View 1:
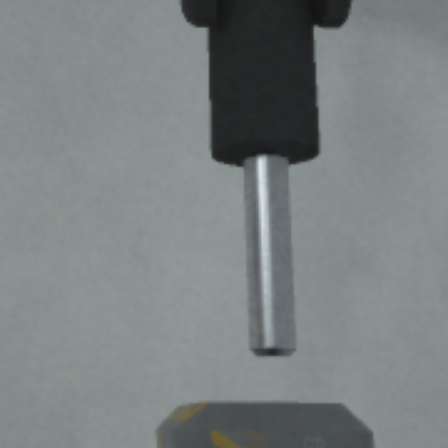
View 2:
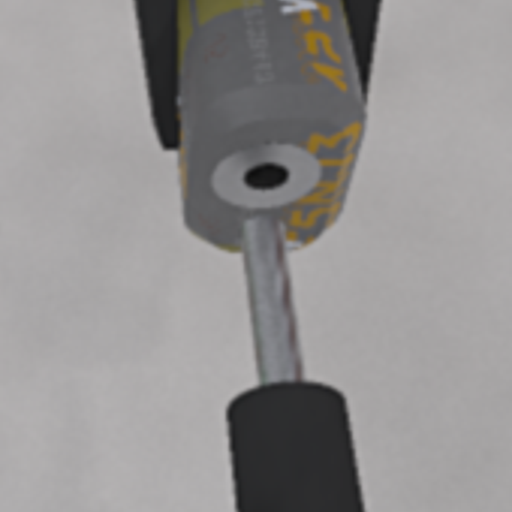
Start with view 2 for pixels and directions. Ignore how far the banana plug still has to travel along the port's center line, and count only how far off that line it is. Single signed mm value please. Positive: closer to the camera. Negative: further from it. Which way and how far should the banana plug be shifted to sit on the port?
1

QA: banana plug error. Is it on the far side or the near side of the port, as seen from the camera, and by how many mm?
Far side, 1 mm

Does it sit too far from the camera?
Yes.

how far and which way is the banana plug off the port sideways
1 mm left

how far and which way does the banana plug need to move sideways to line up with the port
1 mm right
